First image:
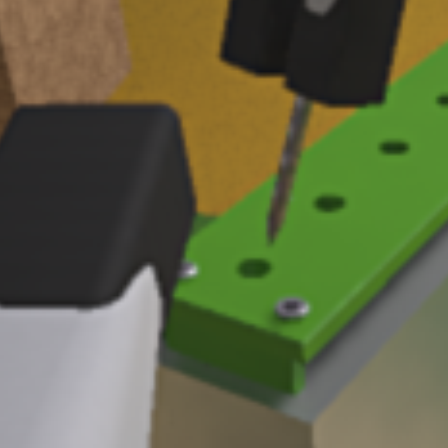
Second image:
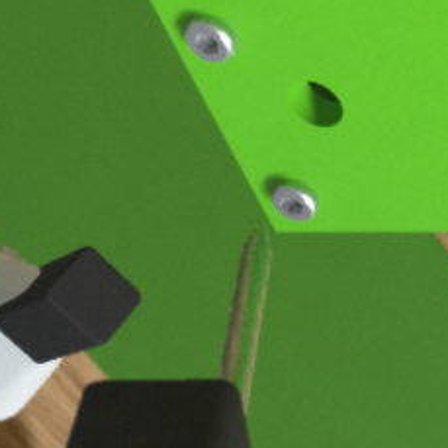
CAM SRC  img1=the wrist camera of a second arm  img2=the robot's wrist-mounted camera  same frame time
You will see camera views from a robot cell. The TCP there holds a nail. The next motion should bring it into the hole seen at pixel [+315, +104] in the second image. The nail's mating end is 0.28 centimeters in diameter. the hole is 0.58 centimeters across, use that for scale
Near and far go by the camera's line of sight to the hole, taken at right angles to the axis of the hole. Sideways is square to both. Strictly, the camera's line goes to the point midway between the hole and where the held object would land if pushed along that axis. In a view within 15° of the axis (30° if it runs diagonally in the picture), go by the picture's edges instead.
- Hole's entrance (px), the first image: x=253, y=268
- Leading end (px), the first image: x=269, y=247
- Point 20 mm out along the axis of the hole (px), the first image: x=245, y=155
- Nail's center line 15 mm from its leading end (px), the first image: x=291, y=153
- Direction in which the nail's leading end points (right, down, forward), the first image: [-0.27, 0.93, 0.25]
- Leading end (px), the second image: x=262, y=219
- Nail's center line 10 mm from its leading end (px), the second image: x=247, y=303
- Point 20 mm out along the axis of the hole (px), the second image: x=218, y=255
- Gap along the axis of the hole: 0.0087 m
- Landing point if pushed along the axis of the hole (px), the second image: x=300, y=158
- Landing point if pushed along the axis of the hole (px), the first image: x=272, y=295

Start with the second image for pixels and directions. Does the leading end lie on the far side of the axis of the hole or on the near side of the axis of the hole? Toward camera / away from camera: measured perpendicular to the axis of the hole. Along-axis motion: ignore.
Far side

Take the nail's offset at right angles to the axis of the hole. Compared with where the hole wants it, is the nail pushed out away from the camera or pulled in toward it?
Pushed out

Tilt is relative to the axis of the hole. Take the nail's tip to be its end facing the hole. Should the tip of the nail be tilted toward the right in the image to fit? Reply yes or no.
yes

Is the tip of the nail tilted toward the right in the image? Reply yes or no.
no
